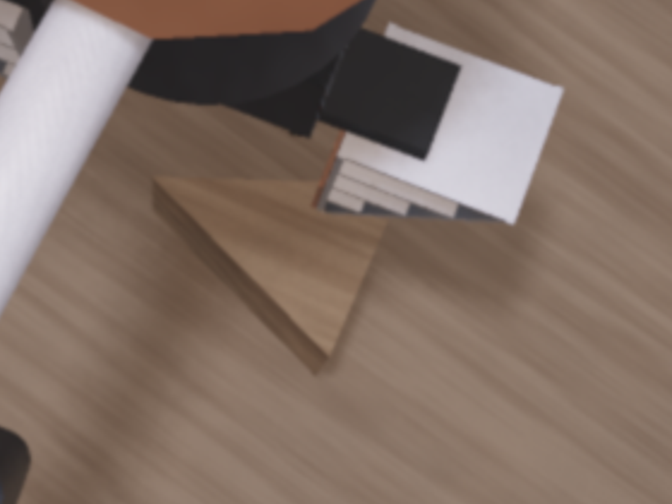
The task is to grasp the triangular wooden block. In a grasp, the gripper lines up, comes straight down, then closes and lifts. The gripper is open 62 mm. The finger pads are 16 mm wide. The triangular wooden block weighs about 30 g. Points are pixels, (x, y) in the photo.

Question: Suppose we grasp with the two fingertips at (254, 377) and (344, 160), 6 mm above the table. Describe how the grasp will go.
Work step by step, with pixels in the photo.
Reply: Way in: clear.
The fingers overlap it by 32 mm from their tips.
Width at the pads: 39 mm
Once gripped, the pads press on it about 20° from head-on.
Weight: about 30 g
Center of mass: (289, 253), 4 mm horizontally from the middle of where it's gripped
The pads can hold that.
Answer: It's held firmly, and lifts cleanly.
